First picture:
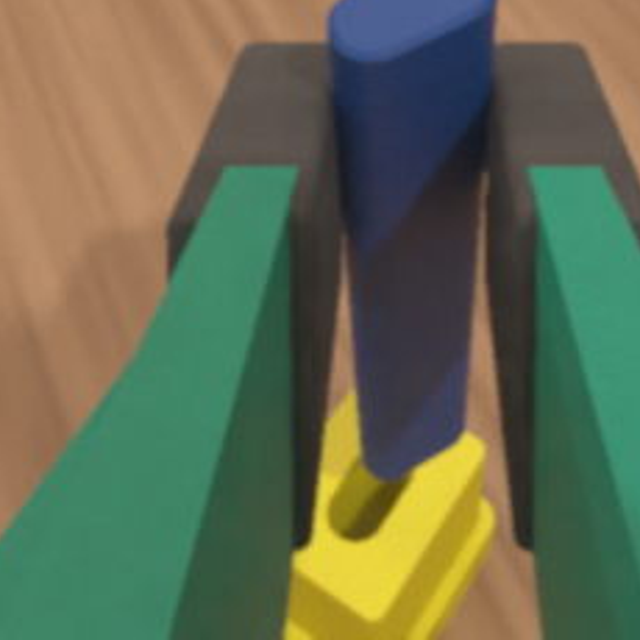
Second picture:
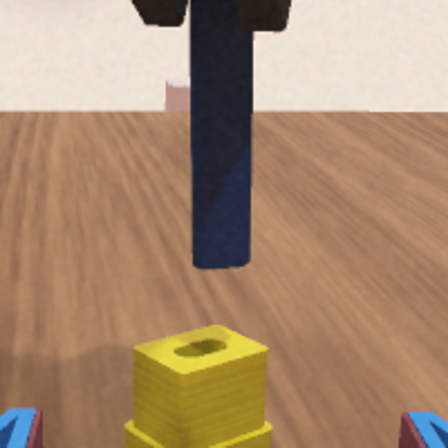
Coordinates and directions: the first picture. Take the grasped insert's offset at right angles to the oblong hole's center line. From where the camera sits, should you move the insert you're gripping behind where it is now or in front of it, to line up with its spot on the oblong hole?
Behind
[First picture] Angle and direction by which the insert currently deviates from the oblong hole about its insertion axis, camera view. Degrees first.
27° clockwise
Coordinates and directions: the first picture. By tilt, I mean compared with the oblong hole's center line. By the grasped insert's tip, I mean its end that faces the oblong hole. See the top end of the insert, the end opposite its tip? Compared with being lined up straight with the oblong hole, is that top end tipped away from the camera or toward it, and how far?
Toward the camera, 6 degrees.
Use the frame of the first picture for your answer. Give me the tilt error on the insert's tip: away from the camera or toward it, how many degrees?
Away from the camera, 6°
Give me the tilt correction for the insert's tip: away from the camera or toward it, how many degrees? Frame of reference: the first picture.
Toward the camera, 6°
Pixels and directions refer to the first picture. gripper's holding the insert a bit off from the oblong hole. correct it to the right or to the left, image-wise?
to the left
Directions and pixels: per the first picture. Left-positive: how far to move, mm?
5 mm
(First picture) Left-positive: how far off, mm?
-5 mm
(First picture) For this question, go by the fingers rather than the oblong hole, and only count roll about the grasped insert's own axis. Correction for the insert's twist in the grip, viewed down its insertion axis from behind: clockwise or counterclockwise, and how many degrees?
Clockwise 30°
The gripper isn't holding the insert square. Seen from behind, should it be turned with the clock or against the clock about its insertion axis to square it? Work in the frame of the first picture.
It should be turned with the clock.
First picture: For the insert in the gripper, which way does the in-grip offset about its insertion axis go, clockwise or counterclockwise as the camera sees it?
counterclockwise
